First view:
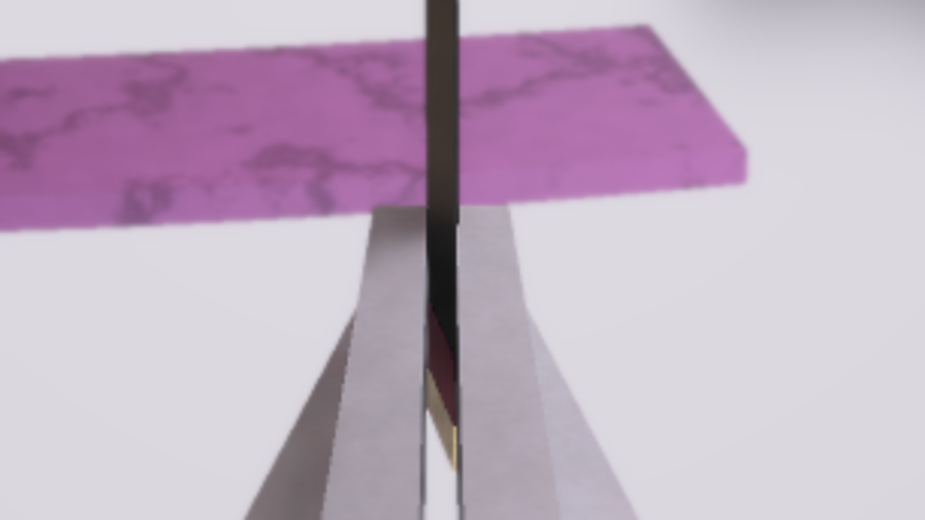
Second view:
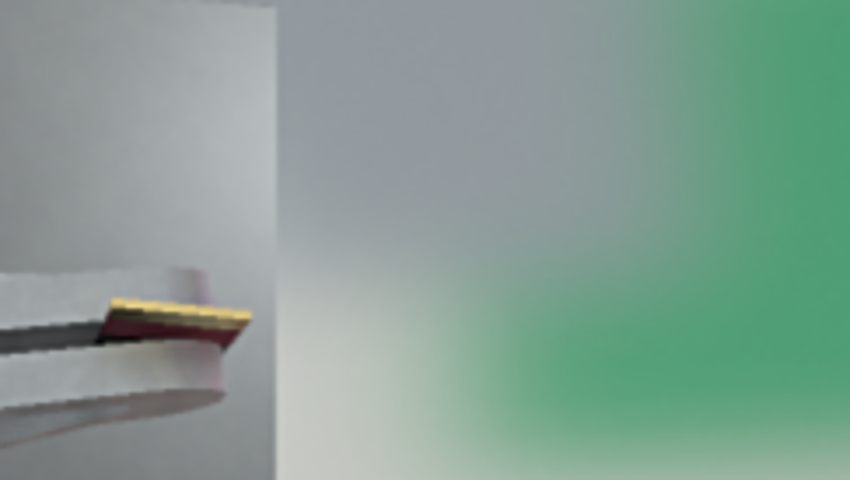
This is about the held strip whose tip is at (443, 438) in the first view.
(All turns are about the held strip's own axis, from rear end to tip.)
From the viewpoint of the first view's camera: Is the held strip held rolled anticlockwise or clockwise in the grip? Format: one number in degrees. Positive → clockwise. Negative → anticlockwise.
-11
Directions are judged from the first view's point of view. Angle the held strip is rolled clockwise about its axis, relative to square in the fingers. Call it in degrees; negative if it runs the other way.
-11
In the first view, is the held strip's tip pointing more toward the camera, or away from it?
away
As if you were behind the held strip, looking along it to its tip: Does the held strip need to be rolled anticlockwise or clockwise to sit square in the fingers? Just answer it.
clockwise
